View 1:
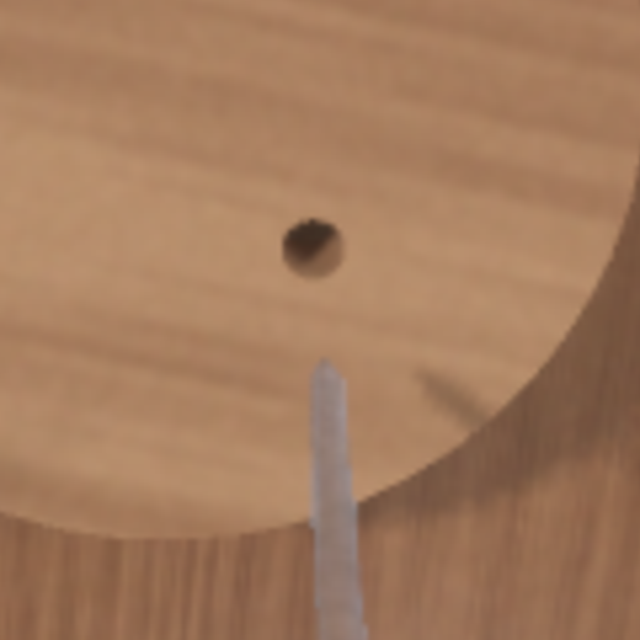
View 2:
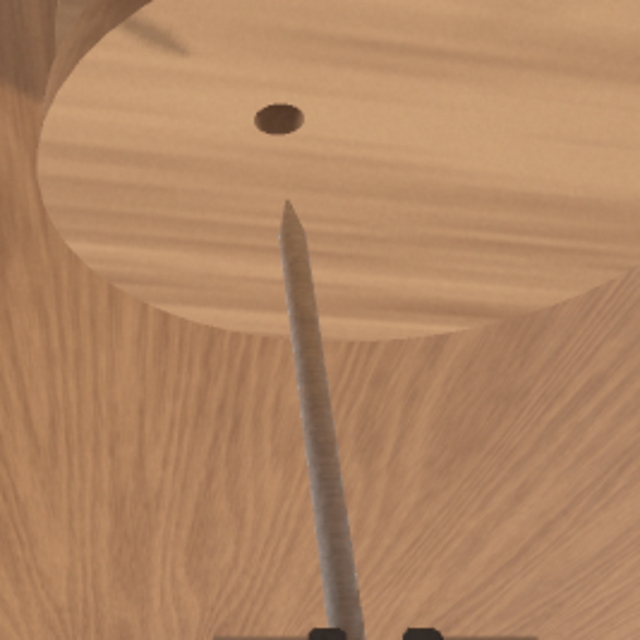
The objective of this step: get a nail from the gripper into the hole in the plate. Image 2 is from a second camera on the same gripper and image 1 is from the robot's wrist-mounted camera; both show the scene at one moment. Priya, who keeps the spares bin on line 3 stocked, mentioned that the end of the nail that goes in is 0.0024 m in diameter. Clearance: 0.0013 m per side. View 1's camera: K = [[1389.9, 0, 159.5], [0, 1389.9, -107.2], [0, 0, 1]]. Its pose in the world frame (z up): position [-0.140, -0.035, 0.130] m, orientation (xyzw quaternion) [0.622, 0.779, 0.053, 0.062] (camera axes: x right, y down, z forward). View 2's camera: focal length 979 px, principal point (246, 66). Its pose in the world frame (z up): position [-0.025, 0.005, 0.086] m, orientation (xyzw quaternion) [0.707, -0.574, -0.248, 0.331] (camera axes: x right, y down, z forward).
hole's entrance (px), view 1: (313, 249)
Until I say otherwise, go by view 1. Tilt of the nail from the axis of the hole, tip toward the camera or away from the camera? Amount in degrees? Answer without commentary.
away, 1°
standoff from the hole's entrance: 11.5 mm
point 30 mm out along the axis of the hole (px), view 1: (354, 466)
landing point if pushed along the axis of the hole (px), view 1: (312, 287)
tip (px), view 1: (324, 358)
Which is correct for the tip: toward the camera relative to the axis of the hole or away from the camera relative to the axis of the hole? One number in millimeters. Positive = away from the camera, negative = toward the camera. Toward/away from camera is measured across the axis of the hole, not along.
3.0
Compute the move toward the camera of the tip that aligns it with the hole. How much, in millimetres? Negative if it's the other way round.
3.0
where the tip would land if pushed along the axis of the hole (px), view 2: (280, 99)
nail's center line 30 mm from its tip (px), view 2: (338, 568)
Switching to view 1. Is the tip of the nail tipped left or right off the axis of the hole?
right
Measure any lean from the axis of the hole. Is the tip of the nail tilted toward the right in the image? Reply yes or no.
yes
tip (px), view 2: (287, 200)
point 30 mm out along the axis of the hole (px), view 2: (299, 420)
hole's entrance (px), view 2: (279, 119)
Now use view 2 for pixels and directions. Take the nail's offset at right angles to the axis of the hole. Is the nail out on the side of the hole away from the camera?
No
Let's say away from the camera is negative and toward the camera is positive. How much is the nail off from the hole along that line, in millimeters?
+3.1 mm
